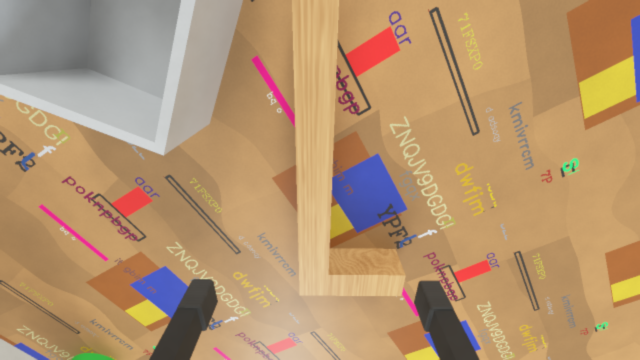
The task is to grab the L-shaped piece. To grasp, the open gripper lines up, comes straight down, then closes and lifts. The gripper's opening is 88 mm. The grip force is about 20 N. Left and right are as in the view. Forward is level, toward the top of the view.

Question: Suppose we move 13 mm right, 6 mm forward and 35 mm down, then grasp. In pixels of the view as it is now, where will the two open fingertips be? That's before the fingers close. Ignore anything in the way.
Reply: (259, 231) and (420, 232)

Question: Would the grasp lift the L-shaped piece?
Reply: No.
